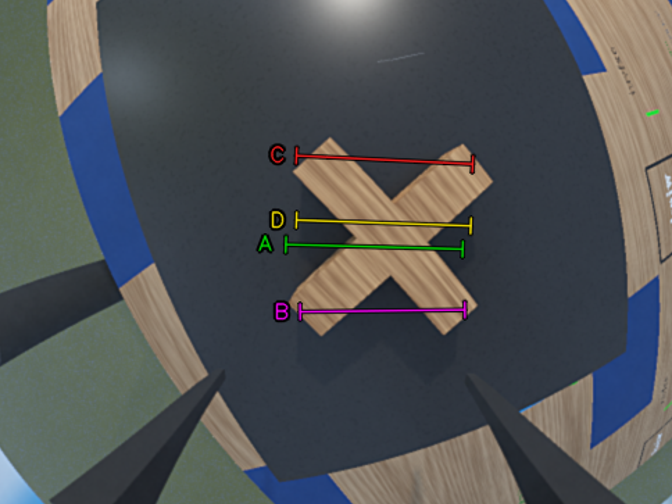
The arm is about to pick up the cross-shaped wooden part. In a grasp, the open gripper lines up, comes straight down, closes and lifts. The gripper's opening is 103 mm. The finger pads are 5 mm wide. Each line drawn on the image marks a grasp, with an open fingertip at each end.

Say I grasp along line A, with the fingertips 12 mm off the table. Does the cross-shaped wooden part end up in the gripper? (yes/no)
yes
